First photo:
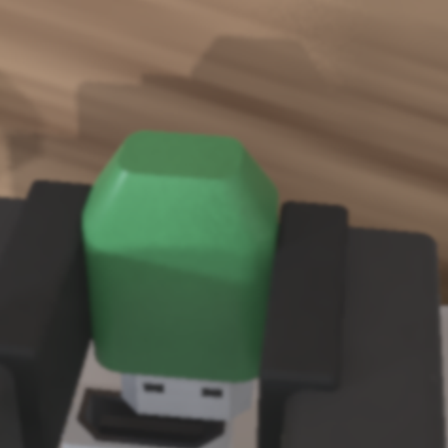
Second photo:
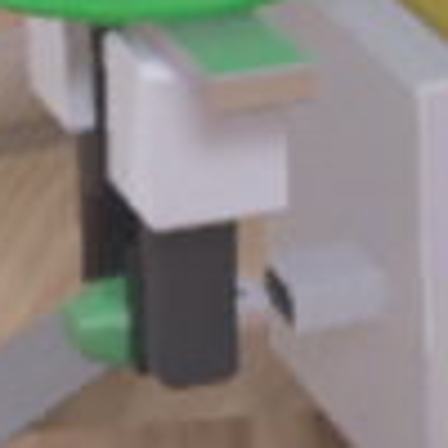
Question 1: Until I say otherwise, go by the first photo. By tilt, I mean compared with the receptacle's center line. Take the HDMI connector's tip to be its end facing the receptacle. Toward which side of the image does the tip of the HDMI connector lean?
Right
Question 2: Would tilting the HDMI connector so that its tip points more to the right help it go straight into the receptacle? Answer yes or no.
no
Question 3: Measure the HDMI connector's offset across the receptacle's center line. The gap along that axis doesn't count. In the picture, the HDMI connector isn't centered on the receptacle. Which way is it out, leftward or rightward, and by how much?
Rightward, 3.8 mm
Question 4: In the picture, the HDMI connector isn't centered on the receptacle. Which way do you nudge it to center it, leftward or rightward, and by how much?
Leftward, 3.8 mm
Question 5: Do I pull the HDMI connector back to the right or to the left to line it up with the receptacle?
left
